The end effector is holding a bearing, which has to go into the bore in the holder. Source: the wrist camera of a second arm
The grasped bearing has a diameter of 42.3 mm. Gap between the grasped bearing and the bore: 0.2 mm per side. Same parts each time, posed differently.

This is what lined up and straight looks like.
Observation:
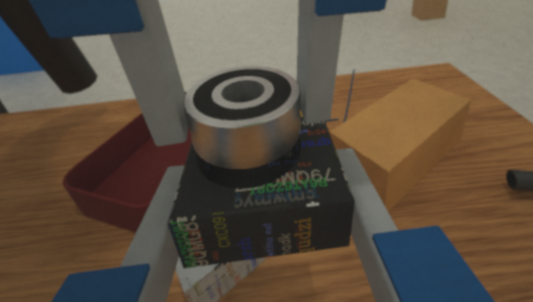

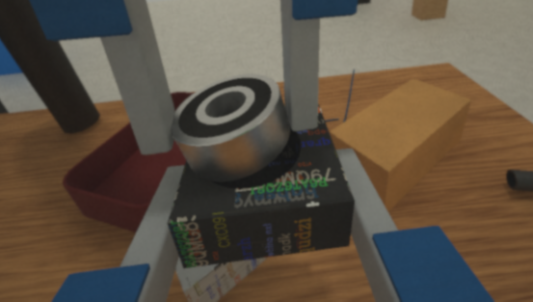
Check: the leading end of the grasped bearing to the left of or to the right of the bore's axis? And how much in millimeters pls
left, 4 mm

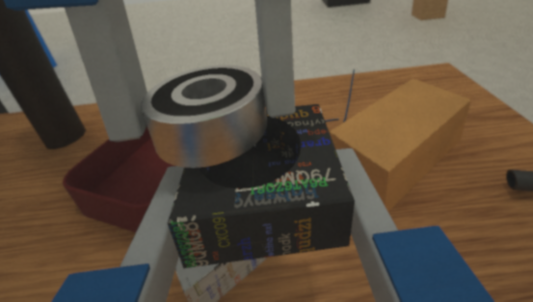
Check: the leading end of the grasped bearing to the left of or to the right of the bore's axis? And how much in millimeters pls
left, 13 mm

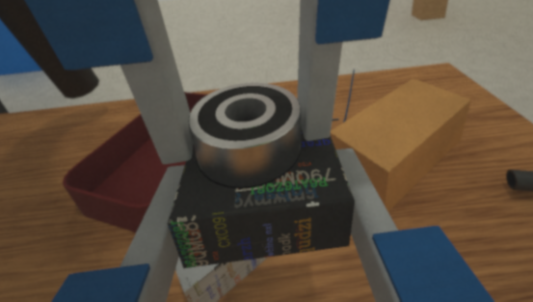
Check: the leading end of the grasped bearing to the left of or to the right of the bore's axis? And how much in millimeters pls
0 mm

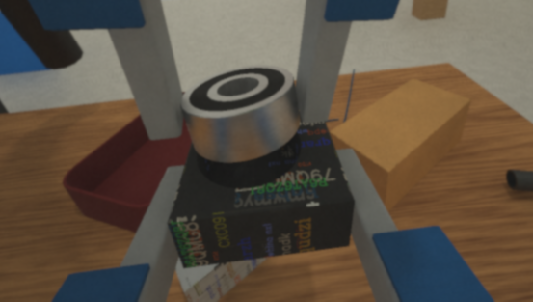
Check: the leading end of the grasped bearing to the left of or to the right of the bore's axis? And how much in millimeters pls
0 mm

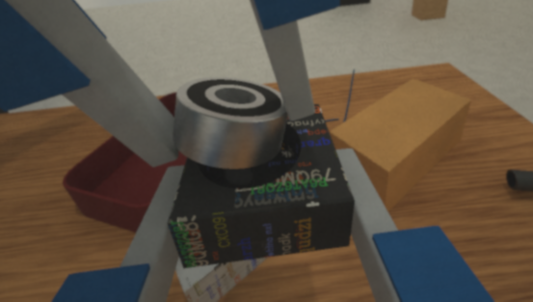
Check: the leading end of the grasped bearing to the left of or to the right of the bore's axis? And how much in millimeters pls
left, 7 mm

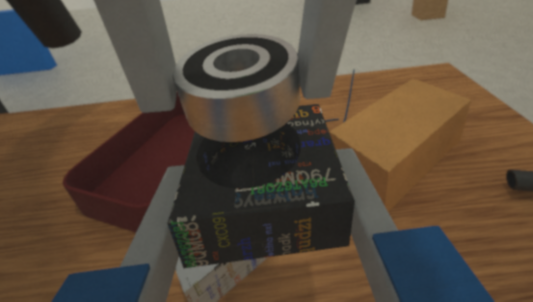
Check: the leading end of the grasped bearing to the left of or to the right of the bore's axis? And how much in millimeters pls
0 mm

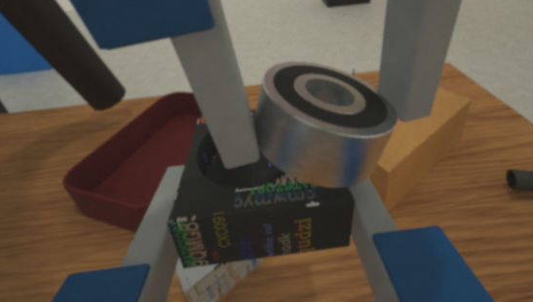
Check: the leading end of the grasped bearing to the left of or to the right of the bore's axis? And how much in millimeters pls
right, 24 mm
